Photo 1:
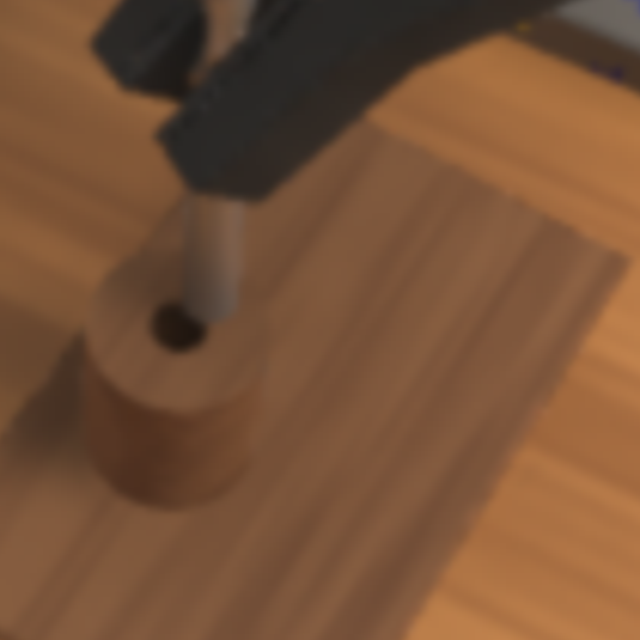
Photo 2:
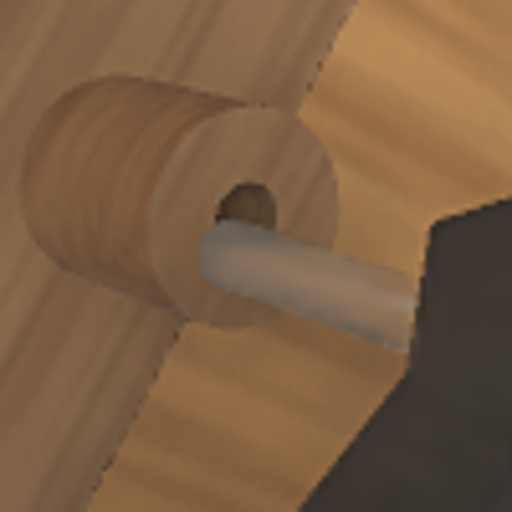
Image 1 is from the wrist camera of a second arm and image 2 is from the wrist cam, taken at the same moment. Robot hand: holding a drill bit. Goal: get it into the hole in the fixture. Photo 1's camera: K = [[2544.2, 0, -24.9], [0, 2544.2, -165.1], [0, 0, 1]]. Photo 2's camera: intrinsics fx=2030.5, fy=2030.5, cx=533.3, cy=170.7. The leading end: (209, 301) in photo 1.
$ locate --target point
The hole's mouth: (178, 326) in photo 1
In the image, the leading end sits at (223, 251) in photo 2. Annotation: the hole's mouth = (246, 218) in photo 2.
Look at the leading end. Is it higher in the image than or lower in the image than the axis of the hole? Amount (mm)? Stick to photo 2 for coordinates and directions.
lower, 3.1 mm
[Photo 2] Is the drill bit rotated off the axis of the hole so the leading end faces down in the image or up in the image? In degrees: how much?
0°
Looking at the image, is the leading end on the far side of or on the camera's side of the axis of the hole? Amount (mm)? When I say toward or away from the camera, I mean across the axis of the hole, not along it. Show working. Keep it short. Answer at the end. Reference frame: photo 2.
Photo 2: leading end at (223, 251), hole at (246, 218)
Photo 1: leading end at (209, 301), hole at (178, 326)
Let g be the gap along the axis, d the offset away from photo 2's camera, and s the offset downward in photo 2
s ≈ 3.1 mm
In photo 2 it looks -0.9 mm out along the axis: 0.58 g + 0.82 d - 0.01 s = -0.9
In photo 1 it looks 2.8 mm across the axis (right is positive): -0.96 d + 0.27 s = 2.8
Solving: g = 1.4 mm, d = -2.0 mm
So: camera's side, 2.0 mm
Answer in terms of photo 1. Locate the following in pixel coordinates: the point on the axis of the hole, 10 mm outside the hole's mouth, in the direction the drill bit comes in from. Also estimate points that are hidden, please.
(183, 273)
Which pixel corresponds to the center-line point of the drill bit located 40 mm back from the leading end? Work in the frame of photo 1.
(220, 56)
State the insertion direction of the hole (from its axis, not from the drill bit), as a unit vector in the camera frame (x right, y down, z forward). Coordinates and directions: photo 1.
[0.01, 0.65, 0.76]
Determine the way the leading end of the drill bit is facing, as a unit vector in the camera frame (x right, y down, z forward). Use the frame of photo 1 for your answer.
[0.04, 0.67, 0.74]
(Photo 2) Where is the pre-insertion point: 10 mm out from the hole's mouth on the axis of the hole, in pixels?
(318, 240)
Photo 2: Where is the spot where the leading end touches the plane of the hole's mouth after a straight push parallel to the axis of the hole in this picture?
(215, 248)
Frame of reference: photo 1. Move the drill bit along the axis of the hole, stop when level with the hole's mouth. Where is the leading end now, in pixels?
(208, 308)
